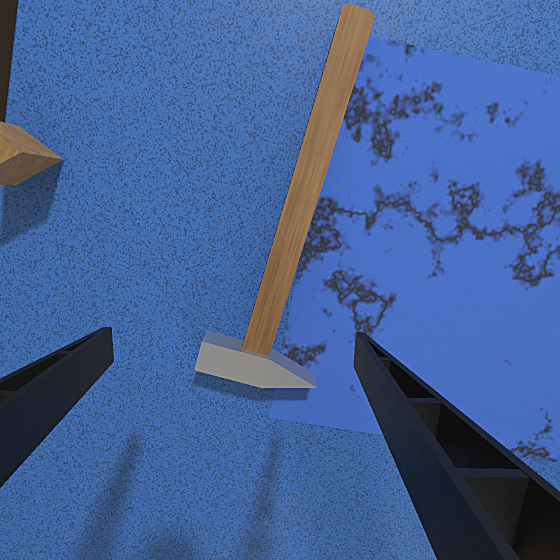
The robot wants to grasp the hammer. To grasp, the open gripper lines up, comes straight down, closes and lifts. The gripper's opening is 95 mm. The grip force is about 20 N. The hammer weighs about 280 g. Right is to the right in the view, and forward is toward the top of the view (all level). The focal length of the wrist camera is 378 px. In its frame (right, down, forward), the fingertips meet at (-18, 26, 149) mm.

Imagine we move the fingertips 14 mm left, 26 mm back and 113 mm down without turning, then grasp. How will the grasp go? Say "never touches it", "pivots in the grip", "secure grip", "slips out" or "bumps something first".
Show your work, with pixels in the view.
Open fingertips: (164, 316) and (300, 319)
Their height above the table: 6 mm
Way in: clear.
The fingers overlap it by 10 mm from their tips.
Width at the pads: 20 mm
Once gripped, the pads press on it head-on.
Weight: about 280 g
Center of mass: (255, 339), 15 mm horizontally from the middle of where it's gripped
The pads can hold that.
Answer: secure grip
